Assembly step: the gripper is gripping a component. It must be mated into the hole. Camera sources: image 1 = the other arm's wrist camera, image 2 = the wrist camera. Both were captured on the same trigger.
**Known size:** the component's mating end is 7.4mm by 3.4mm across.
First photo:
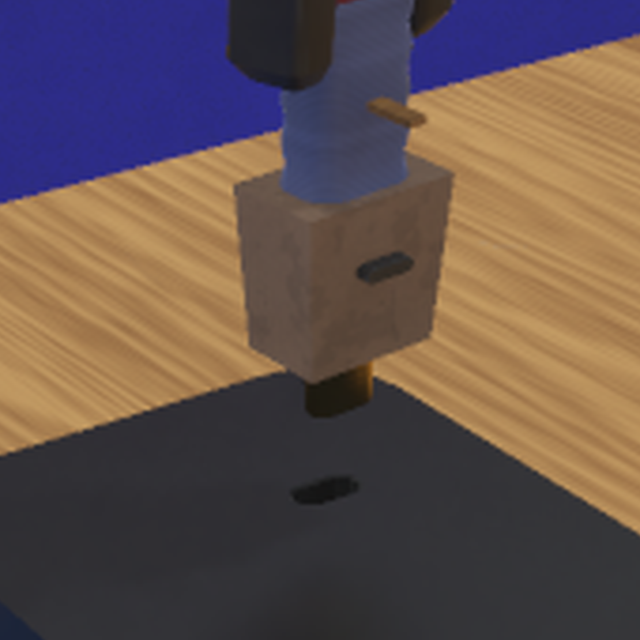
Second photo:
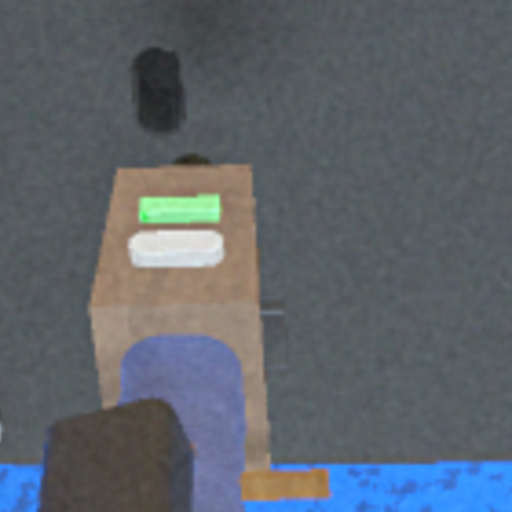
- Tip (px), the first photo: [338, 404]
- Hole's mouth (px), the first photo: [326, 489]
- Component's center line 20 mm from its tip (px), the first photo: [343, 212]
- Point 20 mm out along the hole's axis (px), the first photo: [337, 307]
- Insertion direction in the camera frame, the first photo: [0.02, 0.84, 0.54]
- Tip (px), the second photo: [194, 192]
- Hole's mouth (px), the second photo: [158, 92]
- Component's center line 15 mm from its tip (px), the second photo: [188, 321]
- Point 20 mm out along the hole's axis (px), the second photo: [148, 242]
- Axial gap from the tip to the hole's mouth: 11 mm
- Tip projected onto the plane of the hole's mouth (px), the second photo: [198, 110]
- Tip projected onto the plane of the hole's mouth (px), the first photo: [331, 506]

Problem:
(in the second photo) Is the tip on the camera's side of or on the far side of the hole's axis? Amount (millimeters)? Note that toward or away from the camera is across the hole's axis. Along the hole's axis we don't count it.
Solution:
1 mm to the far side

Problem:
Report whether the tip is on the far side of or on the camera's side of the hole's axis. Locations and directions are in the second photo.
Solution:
Far side

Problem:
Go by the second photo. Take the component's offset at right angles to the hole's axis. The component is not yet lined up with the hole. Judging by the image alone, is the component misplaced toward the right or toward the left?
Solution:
Toward the right

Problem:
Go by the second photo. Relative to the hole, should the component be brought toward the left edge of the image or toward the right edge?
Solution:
It should be brought toward the left edge.

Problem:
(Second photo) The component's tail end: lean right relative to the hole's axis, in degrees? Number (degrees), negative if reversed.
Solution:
0

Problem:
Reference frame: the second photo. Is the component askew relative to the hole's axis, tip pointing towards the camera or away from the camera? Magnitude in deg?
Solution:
2 deg towards

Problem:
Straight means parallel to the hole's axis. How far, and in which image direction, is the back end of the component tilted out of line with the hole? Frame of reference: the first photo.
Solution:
2° to the left

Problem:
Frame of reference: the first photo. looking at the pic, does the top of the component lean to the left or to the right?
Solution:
left
